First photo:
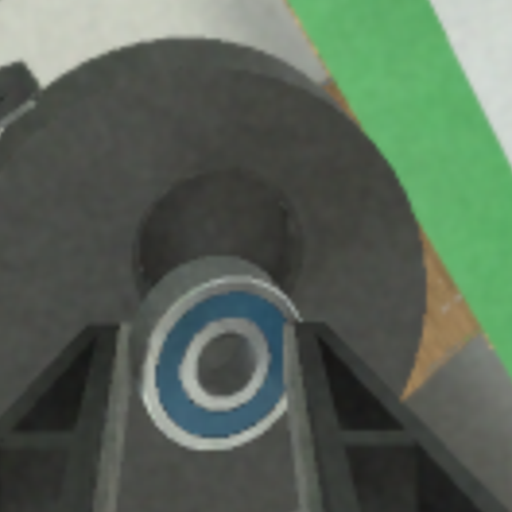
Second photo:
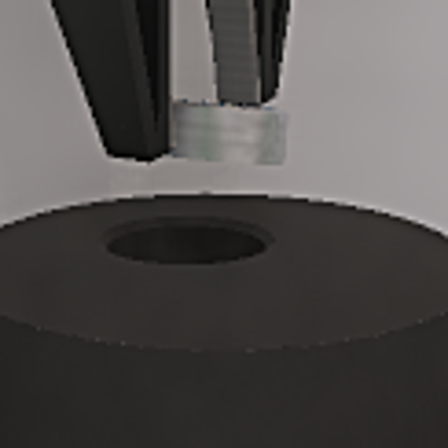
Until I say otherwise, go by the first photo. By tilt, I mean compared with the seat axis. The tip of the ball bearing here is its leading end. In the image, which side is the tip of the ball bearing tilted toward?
Left

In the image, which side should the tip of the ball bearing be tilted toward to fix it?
Right

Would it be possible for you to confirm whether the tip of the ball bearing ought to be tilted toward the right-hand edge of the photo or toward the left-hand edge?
It ought to be tilted toward the right-hand edge.

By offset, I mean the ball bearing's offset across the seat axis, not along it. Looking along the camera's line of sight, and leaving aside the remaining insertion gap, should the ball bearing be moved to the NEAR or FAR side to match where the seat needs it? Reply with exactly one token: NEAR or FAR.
NEAR

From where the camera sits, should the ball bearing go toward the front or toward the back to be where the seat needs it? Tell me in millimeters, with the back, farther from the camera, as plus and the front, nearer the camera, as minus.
-3.8 mm

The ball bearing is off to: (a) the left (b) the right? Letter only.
a
